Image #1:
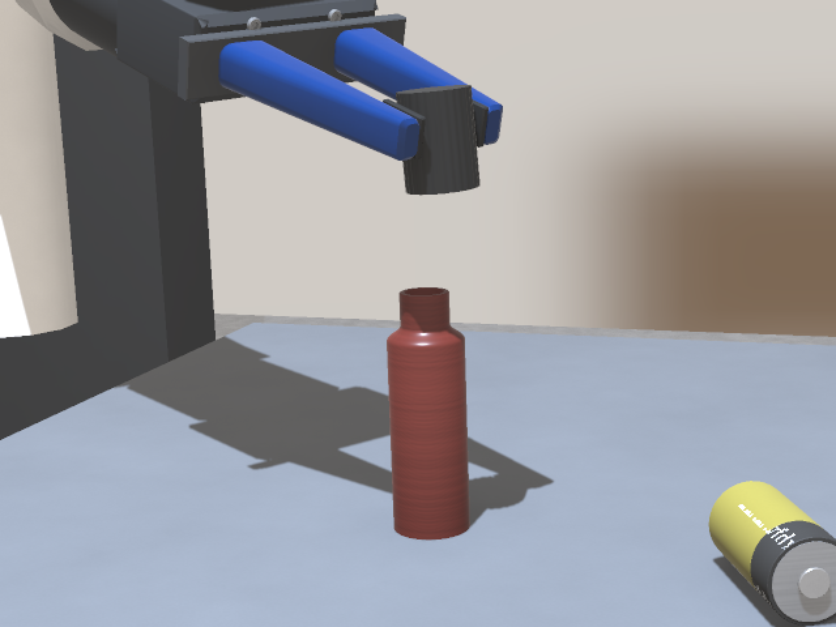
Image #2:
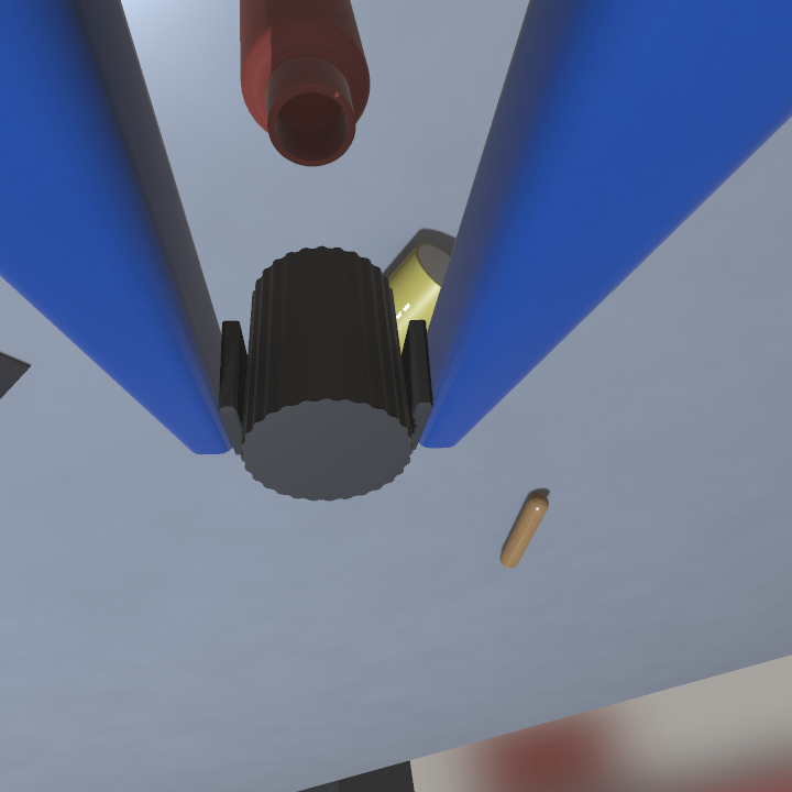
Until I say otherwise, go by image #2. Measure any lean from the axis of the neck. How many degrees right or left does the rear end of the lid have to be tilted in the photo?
3° right.
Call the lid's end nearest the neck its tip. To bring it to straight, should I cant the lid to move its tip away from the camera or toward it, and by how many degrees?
Tip toward the camera, 2°
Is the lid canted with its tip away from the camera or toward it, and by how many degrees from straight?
Tip away from the camera, 2°
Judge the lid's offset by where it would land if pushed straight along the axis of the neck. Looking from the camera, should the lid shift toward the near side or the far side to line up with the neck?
Near side
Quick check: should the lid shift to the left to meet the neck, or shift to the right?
It should shift to the right.
